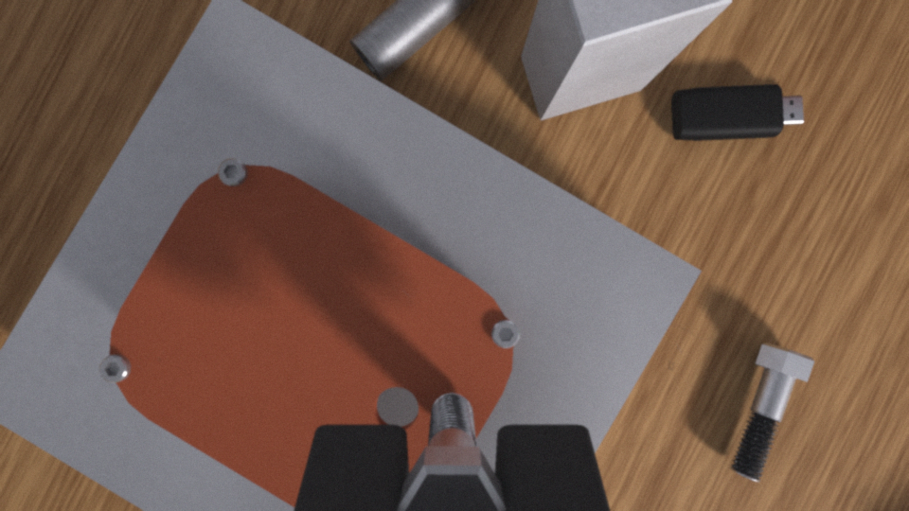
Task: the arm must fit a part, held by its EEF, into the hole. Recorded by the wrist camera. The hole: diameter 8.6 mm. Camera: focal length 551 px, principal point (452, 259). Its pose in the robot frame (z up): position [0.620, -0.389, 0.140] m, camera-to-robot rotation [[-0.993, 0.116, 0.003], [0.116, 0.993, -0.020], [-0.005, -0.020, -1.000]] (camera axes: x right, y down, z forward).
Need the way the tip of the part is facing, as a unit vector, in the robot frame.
[-0.01, -0.11, -0.99]
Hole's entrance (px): (396, 409)
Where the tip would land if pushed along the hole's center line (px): (452, 409)
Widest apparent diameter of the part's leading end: 40 px
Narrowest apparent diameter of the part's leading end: 39 px
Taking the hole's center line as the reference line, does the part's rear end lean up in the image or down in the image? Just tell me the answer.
Down
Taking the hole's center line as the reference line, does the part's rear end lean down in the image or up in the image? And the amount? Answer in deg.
Down, 6.0 deg
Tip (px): (452, 412)
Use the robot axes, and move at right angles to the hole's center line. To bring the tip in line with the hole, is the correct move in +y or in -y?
-y
